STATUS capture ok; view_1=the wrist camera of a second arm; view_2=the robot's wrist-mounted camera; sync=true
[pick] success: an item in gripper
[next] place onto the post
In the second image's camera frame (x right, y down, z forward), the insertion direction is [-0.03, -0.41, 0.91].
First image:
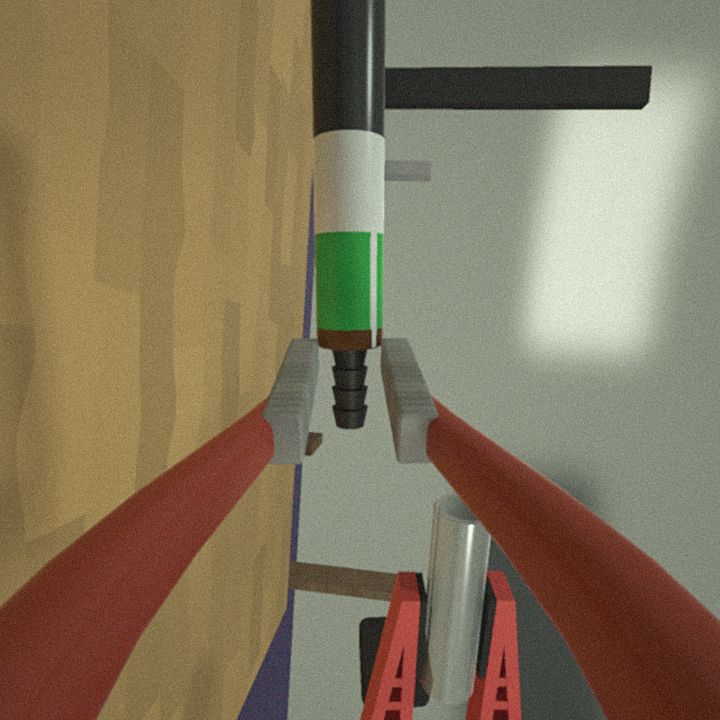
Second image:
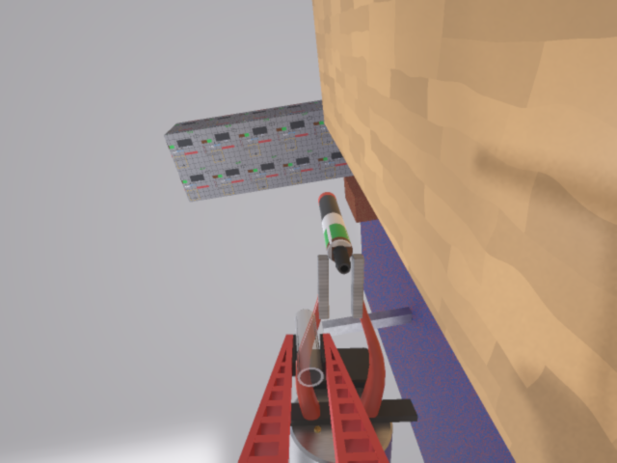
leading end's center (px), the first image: (463, 507)
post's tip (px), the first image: (350, 424)
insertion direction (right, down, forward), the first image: [0.00, -0.98, -0.18]
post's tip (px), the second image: (344, 268)
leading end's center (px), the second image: (304, 317)
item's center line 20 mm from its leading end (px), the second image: (307, 341)
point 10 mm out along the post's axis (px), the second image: (346, 278)
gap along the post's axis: 0.93 cm
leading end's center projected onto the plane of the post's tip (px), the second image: (304, 307)
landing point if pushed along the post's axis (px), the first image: (465, 466)

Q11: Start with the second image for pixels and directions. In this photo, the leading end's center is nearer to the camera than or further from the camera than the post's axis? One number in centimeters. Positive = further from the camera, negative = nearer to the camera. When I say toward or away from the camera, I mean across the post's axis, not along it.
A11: 2.41

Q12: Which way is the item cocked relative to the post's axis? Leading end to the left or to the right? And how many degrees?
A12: 3° left

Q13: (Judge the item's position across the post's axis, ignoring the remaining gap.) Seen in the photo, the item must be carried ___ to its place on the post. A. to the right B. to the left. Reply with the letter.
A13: A

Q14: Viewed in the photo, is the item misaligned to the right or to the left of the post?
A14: Left
